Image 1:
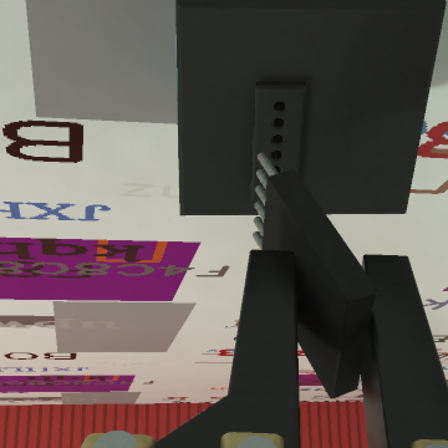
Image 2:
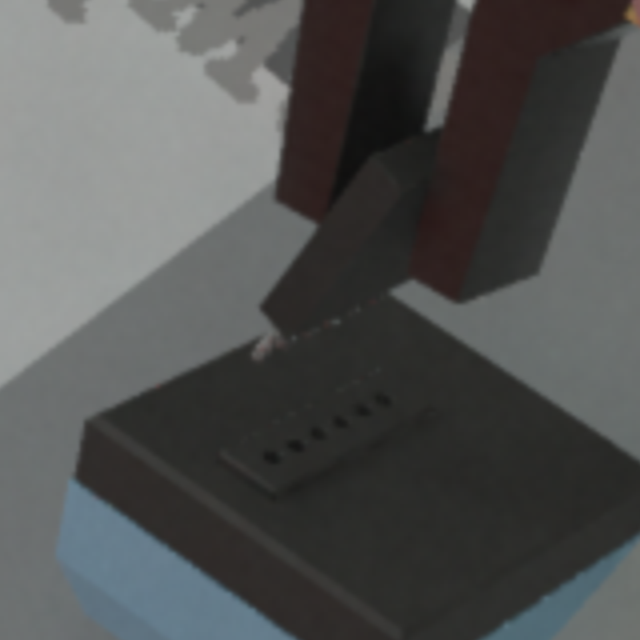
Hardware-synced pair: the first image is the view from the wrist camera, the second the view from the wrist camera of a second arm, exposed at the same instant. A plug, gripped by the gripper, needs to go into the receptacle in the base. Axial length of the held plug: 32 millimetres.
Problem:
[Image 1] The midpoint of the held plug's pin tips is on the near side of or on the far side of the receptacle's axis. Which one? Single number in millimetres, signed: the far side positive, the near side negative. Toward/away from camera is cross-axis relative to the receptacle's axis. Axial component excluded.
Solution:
+0.6
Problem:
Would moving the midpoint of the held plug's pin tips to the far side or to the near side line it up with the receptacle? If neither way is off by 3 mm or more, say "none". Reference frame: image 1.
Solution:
none
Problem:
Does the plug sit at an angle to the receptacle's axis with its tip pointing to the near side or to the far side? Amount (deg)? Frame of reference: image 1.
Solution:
Near side, 4°
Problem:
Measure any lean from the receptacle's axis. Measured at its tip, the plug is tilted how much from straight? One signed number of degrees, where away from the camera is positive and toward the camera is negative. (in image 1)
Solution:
-4°
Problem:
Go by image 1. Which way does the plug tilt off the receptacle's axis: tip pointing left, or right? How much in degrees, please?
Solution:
Left, 21°
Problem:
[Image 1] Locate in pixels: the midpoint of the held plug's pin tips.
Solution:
(258, 196)
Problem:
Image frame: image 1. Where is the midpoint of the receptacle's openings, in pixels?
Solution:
(277, 147)
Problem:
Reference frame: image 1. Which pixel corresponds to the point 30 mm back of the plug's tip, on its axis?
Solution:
(346, 337)
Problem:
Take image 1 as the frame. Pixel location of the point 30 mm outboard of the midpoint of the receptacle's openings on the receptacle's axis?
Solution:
(291, 278)
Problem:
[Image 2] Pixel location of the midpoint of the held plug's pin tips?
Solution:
(317, 326)
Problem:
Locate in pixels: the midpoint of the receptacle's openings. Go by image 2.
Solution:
(330, 427)
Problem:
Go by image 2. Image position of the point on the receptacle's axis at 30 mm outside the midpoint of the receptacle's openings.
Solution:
(390, 189)
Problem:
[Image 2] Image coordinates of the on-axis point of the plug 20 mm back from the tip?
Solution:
(405, 212)
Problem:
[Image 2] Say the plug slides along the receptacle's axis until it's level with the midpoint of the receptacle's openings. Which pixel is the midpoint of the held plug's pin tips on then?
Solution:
(296, 411)
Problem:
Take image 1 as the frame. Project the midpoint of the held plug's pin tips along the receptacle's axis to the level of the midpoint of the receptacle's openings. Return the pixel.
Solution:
(255, 152)
